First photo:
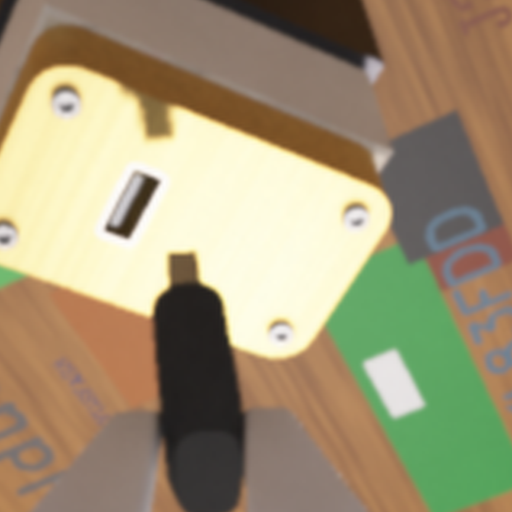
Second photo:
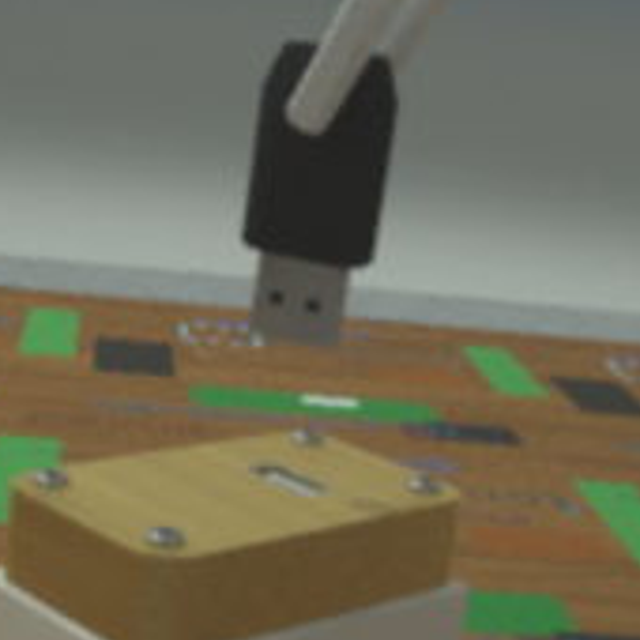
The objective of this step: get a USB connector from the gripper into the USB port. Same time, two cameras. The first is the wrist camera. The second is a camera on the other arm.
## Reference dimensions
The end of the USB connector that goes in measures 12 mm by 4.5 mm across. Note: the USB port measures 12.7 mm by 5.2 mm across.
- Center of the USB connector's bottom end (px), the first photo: (183, 286)
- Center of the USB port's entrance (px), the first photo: (131, 205)
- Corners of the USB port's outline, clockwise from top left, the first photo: (133, 166), (164, 178), (130, 242), (99, 231)
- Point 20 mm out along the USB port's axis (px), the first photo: (135, 283)
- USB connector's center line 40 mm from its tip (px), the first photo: (208, 475)
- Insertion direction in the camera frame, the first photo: [-0.08, -0.67, 0.74]
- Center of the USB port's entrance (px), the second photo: (287, 478)
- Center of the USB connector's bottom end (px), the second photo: (293, 338)
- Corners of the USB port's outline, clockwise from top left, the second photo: (245, 468), (271, 463), (331, 489), (305, 494)
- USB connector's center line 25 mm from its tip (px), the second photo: (320, 160)
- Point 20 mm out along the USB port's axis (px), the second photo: (303, 343)
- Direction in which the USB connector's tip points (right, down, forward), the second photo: [-0.15, 0.97, 0.20]
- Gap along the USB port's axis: 22.0 mm
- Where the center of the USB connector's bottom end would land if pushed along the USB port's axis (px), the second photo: (276, 491)
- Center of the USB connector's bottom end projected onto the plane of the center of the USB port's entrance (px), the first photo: (175, 199)

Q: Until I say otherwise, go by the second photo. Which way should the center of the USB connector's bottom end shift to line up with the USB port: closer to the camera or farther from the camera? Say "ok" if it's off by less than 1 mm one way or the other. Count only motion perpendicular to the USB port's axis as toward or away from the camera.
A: Farther

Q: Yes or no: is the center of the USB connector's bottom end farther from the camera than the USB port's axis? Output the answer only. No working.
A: No

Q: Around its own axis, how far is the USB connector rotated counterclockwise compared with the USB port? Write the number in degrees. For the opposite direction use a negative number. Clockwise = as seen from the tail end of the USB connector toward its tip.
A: 28

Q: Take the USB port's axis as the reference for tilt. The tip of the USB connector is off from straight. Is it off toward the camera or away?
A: away

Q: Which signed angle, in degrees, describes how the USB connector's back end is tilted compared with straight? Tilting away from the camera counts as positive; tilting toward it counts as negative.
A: -2°
